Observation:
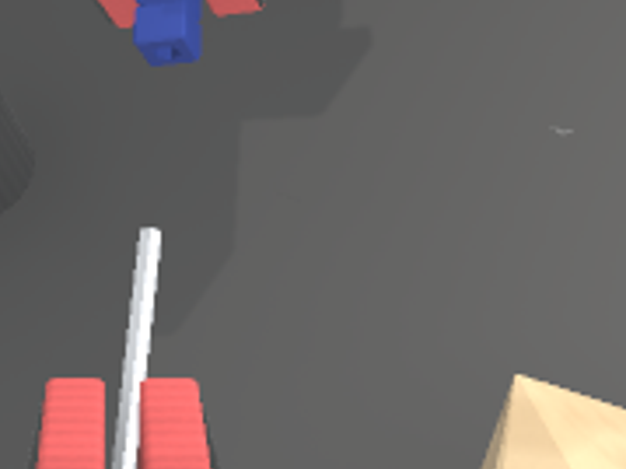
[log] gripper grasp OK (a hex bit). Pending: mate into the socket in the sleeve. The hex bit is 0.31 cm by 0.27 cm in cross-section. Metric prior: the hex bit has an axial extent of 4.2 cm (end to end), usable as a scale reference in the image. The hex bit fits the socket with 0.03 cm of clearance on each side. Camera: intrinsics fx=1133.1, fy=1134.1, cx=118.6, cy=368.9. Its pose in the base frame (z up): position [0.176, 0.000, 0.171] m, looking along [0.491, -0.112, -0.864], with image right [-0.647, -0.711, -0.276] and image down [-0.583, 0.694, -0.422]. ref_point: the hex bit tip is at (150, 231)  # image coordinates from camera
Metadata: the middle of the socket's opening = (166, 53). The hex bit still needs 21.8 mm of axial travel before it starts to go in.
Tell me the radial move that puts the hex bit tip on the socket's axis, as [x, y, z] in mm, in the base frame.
[-2.6, -0.8, 4.3]
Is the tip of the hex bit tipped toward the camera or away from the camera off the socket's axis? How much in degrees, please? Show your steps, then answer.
If it were straight, the hex bit would be seen about 73° from end-on
It's seen about 65° from end-on
Its rear end leans 73 - 65 = 8° toward the camera, so its tip points away from the camera
So: Away, 8 degrees
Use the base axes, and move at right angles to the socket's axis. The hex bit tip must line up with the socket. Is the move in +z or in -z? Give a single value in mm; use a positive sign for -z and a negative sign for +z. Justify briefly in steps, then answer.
Move right ≈ 1.2 mm, along [-0.68, -0.68, -0.27]
Move away from the camera ≈ -5.0 mm, along [0.37, -0.01, -0.93]
z: 1.2 × -0.27 + -5.0 × -0.93 = 4.3 mm
So: -4.3
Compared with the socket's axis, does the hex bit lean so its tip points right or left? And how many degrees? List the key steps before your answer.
Tip at (150, 231)
20 mm back along its center line: (133, 381)
If it were straight, that would be at (145, 388)
The difference has a component of 11.6 px left
At about 8.18 px/mm, that's 11.6 / 8.18 = 1.4 mm
Its rear end leans asin(1.4 / 20) = 4° that way, so its tip points right
So: Right, 4 degrees
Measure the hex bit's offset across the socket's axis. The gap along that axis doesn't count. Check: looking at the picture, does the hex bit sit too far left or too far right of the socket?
Too far left
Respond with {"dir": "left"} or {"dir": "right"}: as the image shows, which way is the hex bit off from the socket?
{"dir": "left"}
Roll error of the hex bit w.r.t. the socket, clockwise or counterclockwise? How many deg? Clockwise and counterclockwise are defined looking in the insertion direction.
Hard to tell from this view: somewhere between 52 degrees clockwise and 15 degrees counterclockwise. I'd look again from closer, or from another side.
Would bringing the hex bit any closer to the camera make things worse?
No
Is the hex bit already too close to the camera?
No
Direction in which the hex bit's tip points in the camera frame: [0.11, -0.94, 0.31]
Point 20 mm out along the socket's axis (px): (161, 206)
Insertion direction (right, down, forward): [0.04, -0.98, 0.17]
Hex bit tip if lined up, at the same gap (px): (161, 220)
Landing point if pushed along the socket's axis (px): (156, 69)
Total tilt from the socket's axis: 9 degrees
